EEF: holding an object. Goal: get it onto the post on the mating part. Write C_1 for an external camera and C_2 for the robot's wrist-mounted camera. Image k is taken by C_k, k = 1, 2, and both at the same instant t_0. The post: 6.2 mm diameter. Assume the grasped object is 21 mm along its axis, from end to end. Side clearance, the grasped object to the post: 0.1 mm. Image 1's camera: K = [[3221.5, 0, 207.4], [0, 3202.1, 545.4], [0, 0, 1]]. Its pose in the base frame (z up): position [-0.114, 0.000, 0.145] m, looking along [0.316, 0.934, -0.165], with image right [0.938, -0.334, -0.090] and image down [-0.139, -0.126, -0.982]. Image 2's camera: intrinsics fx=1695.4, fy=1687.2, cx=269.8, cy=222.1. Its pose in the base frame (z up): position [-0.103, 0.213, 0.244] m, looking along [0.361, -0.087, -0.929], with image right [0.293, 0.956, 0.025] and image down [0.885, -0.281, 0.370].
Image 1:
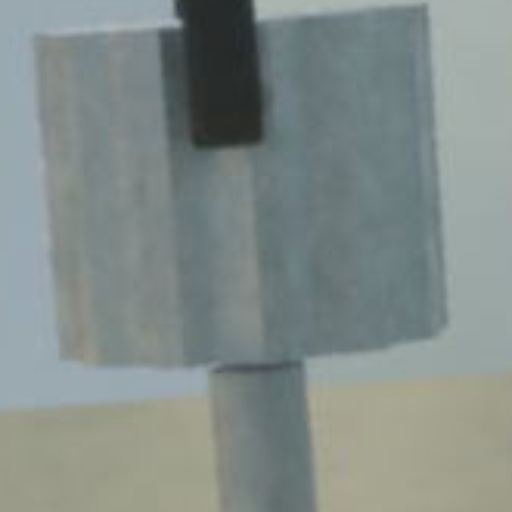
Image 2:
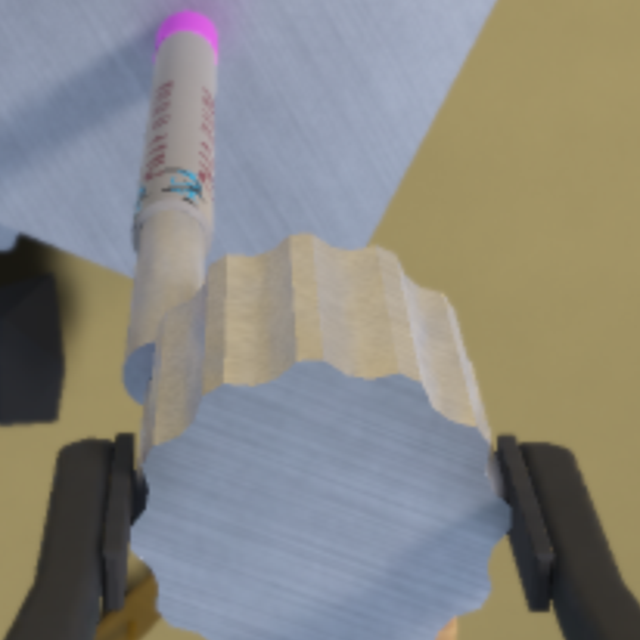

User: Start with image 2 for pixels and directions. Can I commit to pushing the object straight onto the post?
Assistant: Not yet. Shift the object 11.8 mm to the left and 0.6 mm nearer to the camera. Then slide it straight on.
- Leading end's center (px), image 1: [253, 341]
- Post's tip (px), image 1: [256, 366]
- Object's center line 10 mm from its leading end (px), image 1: [242, 192]
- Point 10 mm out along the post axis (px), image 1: [242, 208]
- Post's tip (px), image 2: [161, 376]
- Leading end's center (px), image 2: [309, 382]
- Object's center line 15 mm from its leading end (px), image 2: [316, 480]
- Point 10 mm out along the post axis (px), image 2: [156, 437]
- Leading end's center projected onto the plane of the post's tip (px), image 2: [309, 380]
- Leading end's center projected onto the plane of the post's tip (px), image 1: [254, 347]
